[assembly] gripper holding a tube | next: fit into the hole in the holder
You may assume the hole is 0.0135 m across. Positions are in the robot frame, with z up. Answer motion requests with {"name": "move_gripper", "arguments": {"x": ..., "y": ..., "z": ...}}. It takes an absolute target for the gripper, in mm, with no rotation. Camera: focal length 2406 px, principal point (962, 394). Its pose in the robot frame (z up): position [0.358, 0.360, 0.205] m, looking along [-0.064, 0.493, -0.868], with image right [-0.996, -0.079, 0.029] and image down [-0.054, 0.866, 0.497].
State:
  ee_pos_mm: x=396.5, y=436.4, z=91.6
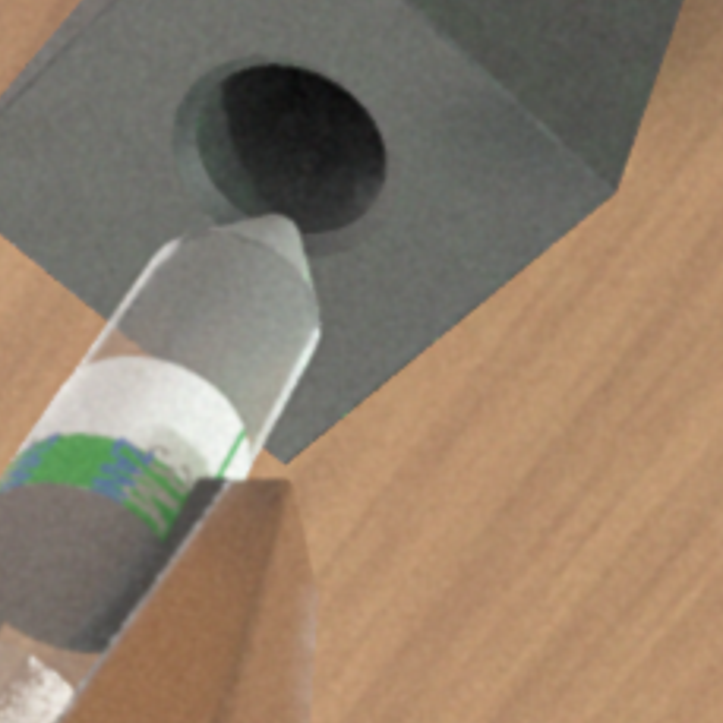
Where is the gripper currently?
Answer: x=396.5, y=436.4, z=91.6

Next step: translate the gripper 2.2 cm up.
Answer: {"name": "move_gripper", "arguments": {"x": 396.5, "y": 436.4, "z": 113.6}}
